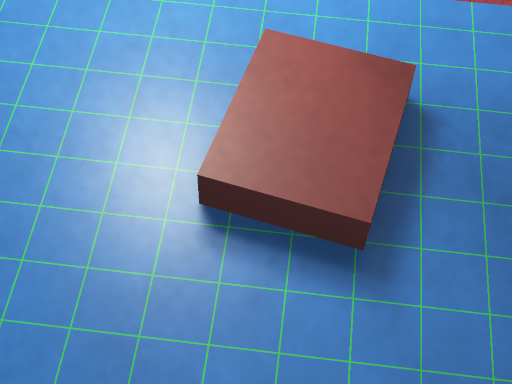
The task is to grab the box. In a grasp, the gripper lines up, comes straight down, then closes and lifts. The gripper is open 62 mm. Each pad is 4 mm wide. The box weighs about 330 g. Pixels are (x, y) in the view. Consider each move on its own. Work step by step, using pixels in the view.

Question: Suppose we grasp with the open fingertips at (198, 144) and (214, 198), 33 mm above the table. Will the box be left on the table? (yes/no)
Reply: Way in: clear.
The fingers overlap it by 11 mm from their tips.
They meet a corner or a slope.
That's too steep for friction to hold.
Answer: yes

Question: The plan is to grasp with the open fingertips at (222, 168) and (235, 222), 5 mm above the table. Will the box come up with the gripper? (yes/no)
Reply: Way in: a finger hits the box at (219, 141).
Answer: no
